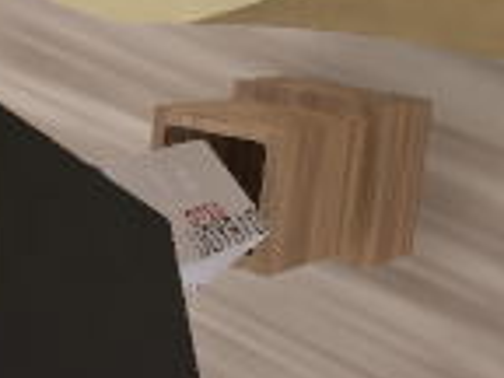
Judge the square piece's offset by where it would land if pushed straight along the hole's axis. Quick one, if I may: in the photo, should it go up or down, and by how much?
Up, 2.7 mm
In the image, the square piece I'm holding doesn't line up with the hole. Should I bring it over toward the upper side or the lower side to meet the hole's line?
upper
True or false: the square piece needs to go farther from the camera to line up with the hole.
True
